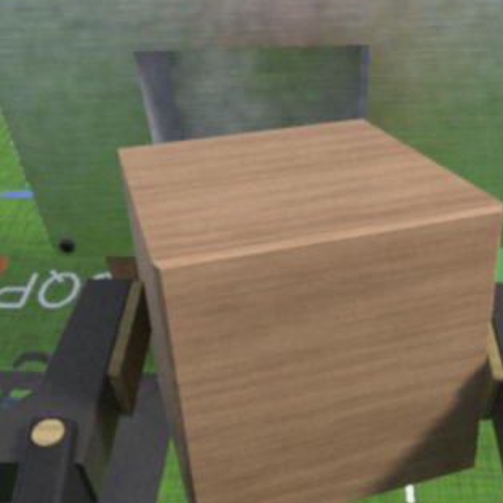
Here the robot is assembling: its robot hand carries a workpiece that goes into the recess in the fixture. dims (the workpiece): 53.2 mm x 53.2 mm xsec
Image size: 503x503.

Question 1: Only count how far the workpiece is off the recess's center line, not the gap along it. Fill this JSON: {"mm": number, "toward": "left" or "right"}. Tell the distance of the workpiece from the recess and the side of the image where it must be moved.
{"mm": 0.8, "toward": "left"}
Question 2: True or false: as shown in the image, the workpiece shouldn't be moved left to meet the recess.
False
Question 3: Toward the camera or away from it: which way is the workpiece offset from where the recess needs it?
Away
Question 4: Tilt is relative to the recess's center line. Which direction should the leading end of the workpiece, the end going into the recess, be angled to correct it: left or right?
right
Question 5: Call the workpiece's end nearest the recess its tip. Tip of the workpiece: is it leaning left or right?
Left.
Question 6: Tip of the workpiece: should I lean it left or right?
Right.
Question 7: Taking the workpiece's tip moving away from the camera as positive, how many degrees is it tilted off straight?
18°
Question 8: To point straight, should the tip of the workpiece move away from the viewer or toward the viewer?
toward
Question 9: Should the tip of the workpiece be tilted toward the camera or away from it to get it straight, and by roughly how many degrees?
Toward the camera, 18°
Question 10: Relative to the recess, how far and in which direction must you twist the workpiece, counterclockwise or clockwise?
Twist it 2° counterclockwise.
